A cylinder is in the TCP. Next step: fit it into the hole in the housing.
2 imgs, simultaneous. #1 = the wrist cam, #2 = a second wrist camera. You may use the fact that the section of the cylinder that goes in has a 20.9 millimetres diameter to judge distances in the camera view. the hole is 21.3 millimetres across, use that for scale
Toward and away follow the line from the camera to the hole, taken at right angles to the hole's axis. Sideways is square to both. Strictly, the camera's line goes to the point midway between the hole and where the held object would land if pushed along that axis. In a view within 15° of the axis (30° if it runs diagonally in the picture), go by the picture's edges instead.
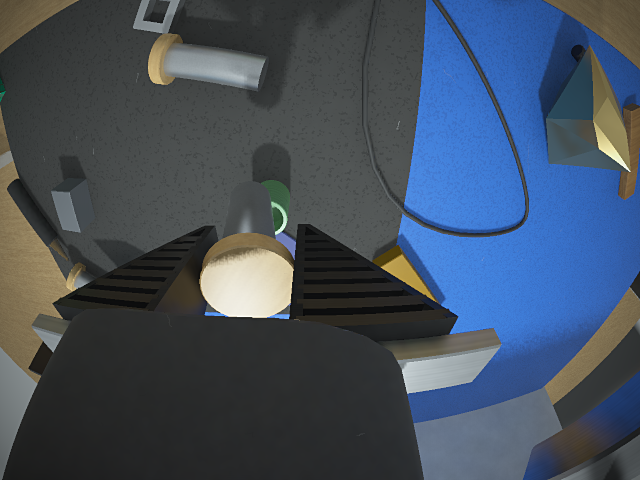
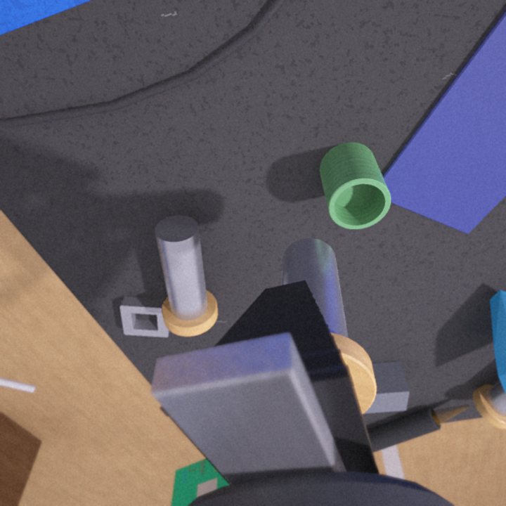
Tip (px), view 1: (250, 200)
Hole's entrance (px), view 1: (266, 219)
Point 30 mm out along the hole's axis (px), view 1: (259, 248)
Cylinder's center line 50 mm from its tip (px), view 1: (249, 260)
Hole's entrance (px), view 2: (359, 205)
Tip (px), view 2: (308, 261)
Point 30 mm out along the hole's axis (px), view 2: (374, 252)
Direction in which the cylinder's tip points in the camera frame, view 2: [0.08, -0.54, 0.84]
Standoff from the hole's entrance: 23.1 mm
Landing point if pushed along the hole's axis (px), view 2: (303, 225)
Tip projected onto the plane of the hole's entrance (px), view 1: (257, 182)
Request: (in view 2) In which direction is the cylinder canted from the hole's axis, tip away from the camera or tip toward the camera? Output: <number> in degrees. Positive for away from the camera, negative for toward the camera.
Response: 10
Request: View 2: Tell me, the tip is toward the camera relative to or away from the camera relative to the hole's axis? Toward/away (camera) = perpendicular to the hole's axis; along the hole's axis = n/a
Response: Away
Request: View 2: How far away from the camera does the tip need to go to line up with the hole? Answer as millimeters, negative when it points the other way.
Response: -3.3
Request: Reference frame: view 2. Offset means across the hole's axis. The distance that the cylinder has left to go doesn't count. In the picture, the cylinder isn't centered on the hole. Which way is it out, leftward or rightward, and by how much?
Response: Leftward, 24.6 mm
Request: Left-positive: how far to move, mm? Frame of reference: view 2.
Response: -24.6 mm
